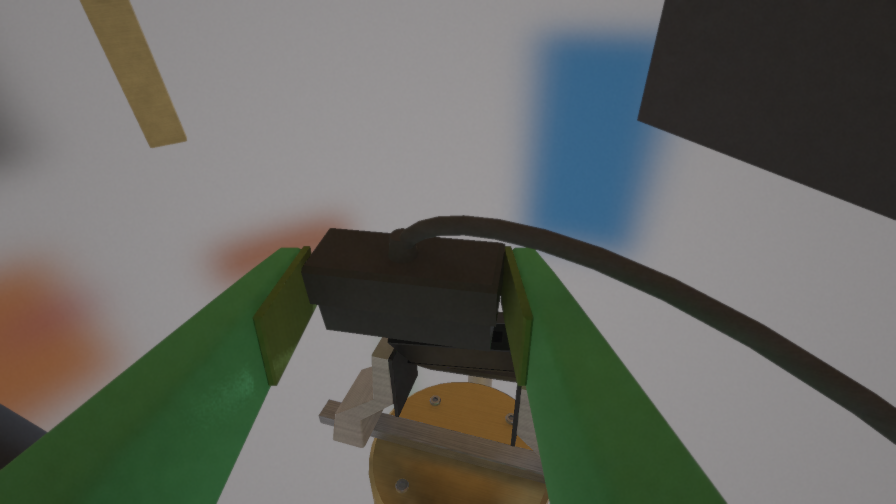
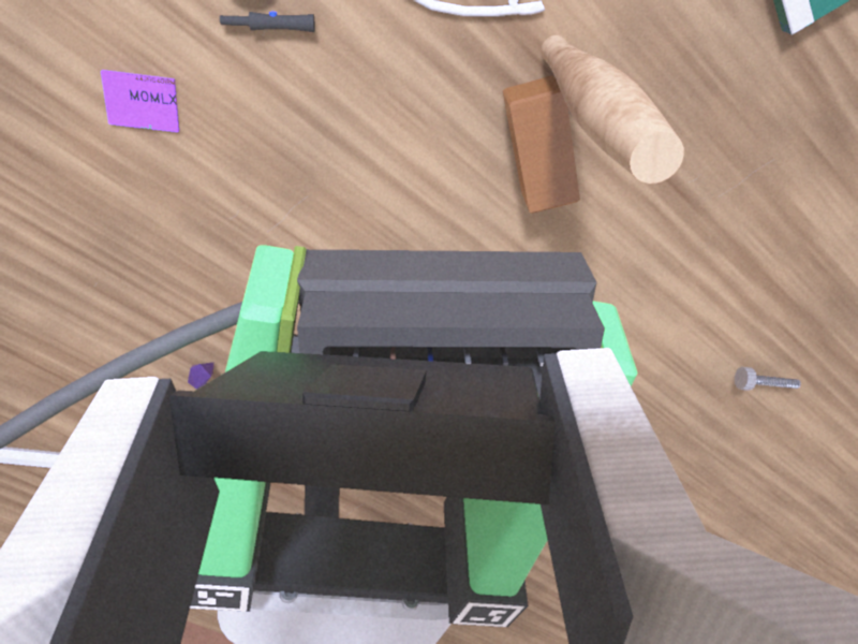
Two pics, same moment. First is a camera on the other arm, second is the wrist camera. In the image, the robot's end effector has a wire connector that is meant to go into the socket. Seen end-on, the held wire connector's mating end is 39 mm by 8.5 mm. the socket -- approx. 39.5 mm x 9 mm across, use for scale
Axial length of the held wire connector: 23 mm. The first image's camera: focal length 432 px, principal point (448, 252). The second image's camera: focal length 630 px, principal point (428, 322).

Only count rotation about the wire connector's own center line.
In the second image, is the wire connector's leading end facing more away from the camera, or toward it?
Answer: away
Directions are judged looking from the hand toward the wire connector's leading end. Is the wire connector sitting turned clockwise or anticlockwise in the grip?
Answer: clockwise
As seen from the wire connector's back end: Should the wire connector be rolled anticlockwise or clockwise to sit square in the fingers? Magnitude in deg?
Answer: 6° anticlockwise
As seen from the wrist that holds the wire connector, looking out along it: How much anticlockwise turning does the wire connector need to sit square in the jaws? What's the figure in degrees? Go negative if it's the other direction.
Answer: +6
